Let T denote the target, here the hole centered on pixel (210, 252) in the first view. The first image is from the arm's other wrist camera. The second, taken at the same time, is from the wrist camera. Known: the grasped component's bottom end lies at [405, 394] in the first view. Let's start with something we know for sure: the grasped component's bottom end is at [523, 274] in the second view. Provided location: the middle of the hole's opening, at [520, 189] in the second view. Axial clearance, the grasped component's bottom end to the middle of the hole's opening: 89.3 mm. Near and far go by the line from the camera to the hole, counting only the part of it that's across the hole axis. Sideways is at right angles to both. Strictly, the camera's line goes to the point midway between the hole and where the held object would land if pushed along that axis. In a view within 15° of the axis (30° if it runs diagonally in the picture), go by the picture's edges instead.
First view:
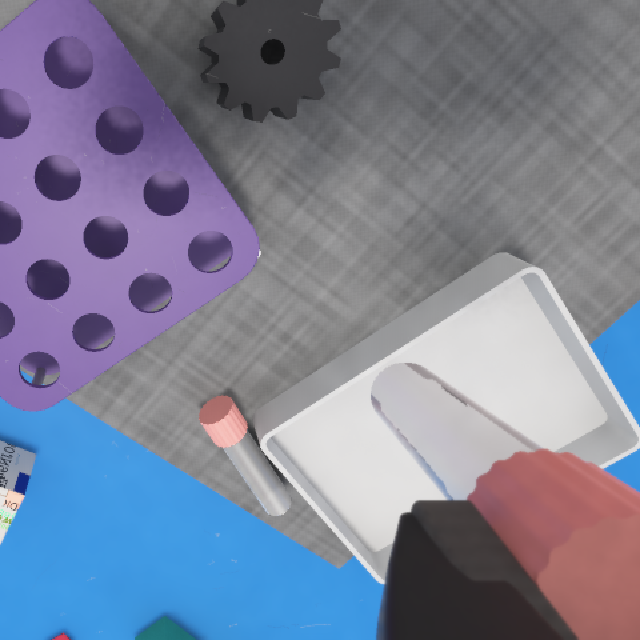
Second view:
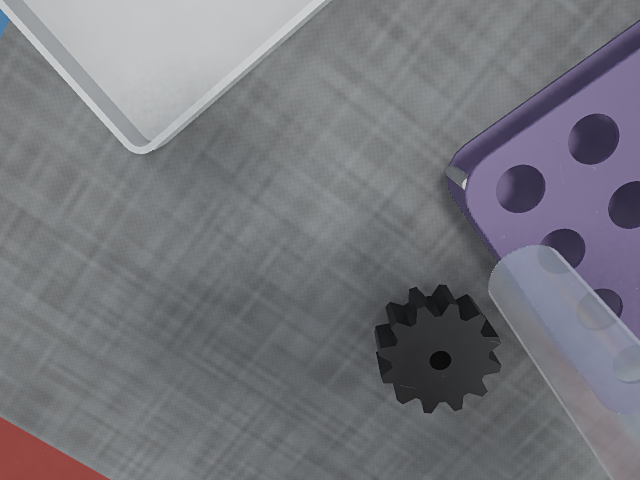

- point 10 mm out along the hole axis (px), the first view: [213, 260]
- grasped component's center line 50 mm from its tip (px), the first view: [547, 525]
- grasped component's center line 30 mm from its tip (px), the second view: [621, 400]
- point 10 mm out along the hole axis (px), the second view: [531, 195]
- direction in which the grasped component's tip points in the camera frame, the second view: [-0.16, -0.54, 0.82]
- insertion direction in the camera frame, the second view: [0.00, -0.29, 0.96]
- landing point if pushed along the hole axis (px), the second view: [431, 182]
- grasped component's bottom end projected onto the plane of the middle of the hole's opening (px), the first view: [291, 258]
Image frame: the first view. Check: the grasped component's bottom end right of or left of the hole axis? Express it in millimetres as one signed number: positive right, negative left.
24.7
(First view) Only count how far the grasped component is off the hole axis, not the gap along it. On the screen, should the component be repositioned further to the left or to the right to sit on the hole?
It should be repositioned further to the left.
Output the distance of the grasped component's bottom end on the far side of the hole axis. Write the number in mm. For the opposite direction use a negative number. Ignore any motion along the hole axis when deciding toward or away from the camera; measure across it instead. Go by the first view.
18.9
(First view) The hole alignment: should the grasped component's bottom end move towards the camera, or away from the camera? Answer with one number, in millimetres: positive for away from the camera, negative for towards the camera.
-18.9
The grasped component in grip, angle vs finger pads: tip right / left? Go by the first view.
right
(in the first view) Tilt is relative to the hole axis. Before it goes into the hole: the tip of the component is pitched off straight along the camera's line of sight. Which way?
Away from the lens
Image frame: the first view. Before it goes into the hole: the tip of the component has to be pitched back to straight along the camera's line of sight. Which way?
Toward the lens
